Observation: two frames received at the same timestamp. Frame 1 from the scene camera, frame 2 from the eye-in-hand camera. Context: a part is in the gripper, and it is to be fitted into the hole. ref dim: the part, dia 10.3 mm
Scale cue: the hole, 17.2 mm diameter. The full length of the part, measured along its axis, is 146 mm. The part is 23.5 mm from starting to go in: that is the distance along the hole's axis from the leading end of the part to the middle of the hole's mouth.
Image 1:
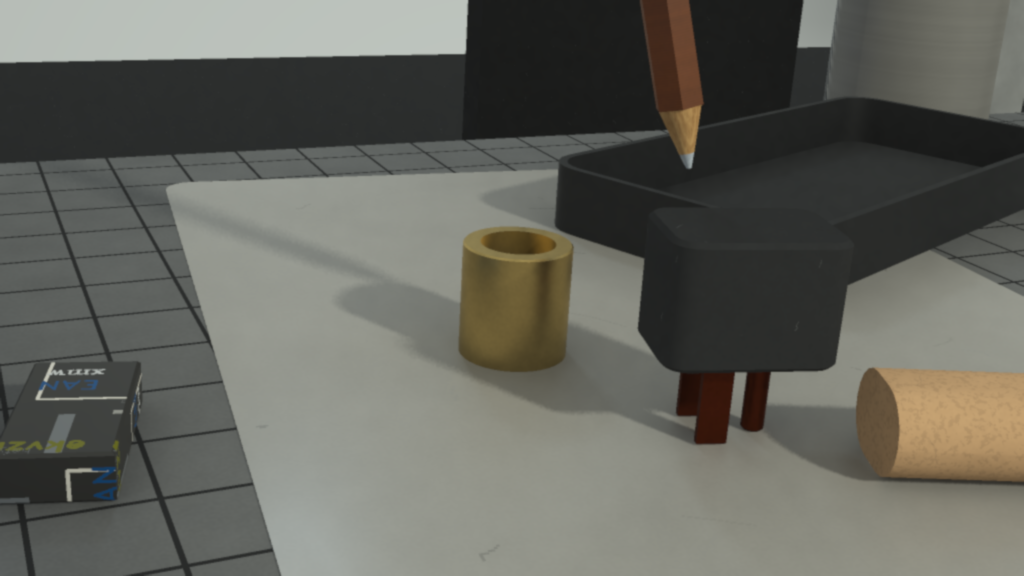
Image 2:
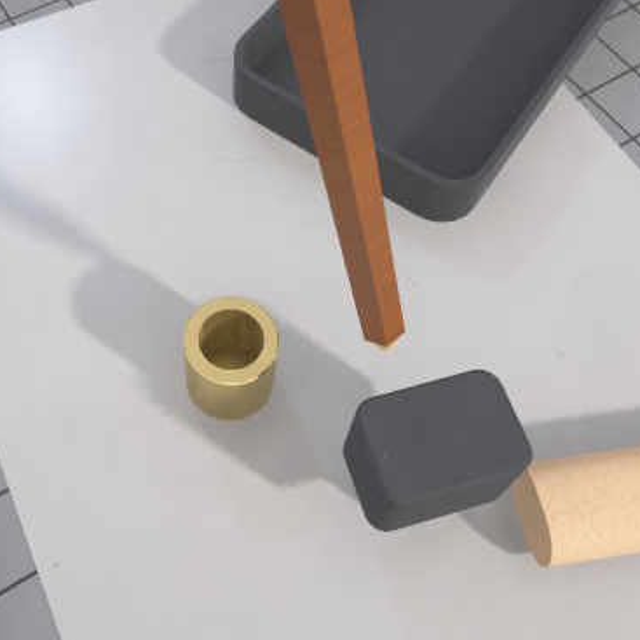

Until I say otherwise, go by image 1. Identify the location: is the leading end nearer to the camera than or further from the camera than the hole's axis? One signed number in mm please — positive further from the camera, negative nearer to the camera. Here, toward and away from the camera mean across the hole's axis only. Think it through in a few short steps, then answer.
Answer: Image 1: leading end at (688,168), hole at (518,242)
Image 2: leading end at (387,350), hole at (231,338)
Let g be the gap along the axis, d the offset away from image 1's camera, and s the offset to the right in image 1
s ≈ 35.1 mm
In image 1 it looks 17.4 mm out along the axis: 0.95 g + 0.3 d - 0.02 s = 17.4
In image 2 it looks -1.0 mm out along the axis: 0.42 g + 0.91 d + 0.06 s = -1.0
Solving: g = 23.6 mm, d = -14.3 mm
So: -14.3
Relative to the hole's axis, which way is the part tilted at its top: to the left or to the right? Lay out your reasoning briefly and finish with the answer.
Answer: Leading end at (688,168)
30 mm back along its center line: (667,21)
If it were straight, that would be at (704,20)
The difference has a component of 36.8 px to the left
At about 5.08 px/mm, that's 36.8 / 5.08 = 7.2 mm
Its top leans asin(7.2 / 30) = 14° that way, so its leading end points to the right
So: Left
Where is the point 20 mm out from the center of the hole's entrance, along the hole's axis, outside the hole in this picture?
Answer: (523,155)
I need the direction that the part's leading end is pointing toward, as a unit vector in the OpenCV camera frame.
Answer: [0.18, 0.94, 0.28]
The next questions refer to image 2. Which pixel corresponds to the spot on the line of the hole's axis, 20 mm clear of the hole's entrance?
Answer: (232,304)
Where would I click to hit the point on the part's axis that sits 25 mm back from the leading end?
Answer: (376,299)
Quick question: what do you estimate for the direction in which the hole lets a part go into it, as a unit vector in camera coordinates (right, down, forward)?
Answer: [0.00, 0.55, 0.83]
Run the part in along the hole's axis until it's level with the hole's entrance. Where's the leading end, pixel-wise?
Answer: (372,388)
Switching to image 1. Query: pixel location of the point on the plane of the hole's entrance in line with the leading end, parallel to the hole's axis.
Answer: (677,275)
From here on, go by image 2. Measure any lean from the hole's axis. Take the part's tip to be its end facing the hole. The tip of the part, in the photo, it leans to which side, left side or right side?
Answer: right
